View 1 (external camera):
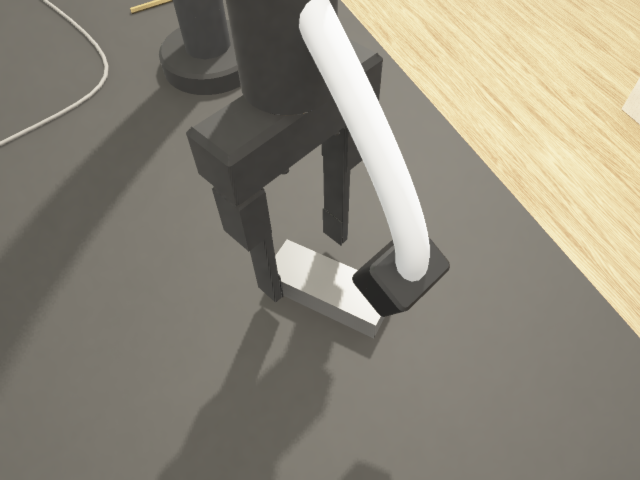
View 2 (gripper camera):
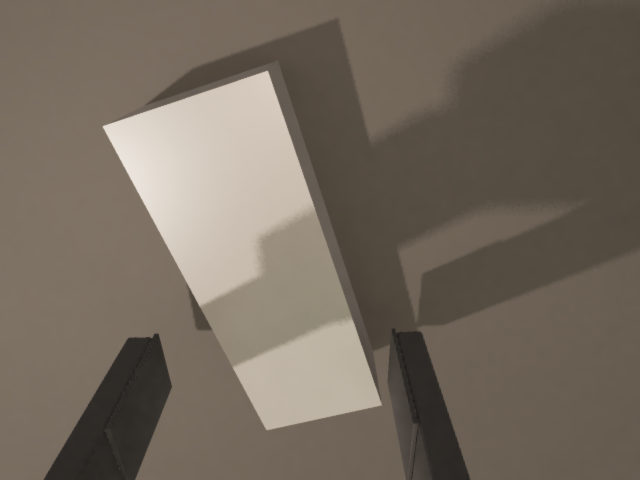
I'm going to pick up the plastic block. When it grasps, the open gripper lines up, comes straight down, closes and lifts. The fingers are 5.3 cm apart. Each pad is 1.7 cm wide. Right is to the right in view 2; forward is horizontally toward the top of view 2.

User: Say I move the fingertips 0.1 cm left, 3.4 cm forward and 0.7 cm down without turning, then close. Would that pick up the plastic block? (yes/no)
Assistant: yes

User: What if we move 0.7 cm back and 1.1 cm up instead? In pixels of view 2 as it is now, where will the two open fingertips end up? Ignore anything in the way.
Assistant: (155, 418) and (393, 413)

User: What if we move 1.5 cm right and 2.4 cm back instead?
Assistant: (238, 428) and (440, 424)

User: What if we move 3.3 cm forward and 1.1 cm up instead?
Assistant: (115, 268) and (412, 261)

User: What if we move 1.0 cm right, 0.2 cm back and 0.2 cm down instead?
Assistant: (212, 362) and (429, 357)

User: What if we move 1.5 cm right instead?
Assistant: (230, 360) and (454, 355)
